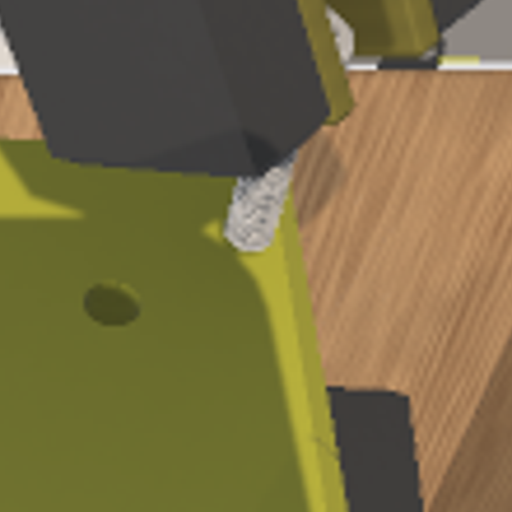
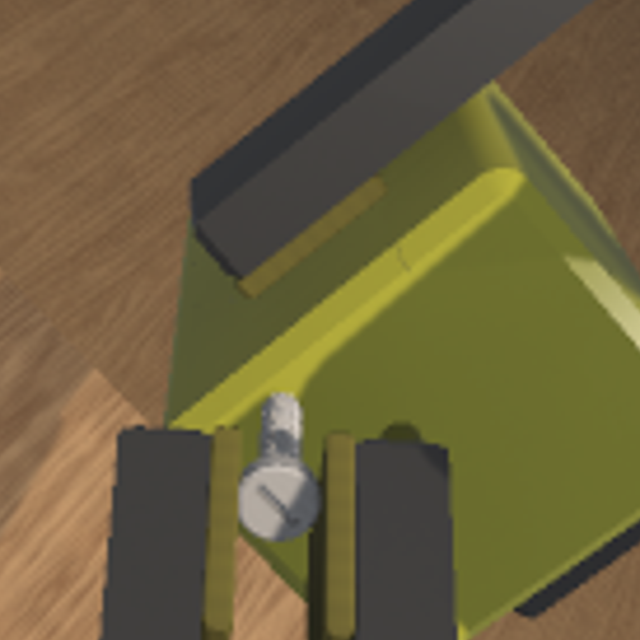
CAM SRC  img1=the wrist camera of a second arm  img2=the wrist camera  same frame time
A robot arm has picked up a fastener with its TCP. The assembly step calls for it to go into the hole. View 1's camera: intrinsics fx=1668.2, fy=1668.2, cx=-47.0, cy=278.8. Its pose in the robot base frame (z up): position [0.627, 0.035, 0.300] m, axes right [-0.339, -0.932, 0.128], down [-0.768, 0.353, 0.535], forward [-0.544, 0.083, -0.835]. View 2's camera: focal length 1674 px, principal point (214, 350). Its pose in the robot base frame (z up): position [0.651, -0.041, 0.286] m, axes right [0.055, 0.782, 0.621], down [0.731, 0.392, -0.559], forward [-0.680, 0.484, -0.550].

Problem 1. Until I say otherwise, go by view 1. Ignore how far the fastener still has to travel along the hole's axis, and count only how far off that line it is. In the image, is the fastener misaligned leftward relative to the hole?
No
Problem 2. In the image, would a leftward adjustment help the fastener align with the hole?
Yes
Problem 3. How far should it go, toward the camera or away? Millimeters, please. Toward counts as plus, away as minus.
+6.6 mm
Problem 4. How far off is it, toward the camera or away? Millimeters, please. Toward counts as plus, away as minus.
-6.6 mm
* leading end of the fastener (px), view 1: (249, 234)
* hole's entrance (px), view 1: (112, 303)
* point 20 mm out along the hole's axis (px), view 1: (150, 43)
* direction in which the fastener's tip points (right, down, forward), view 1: [-0.05, 0.67, 0.74]
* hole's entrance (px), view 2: (400, 442)
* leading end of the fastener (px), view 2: (281, 410)
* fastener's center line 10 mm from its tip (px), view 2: (278, 468)
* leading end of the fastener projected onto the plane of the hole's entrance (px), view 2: (281, 404)
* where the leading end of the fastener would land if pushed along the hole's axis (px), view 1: (246, 245)
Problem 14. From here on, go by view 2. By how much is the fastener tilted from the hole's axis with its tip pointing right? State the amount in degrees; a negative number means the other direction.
1.8
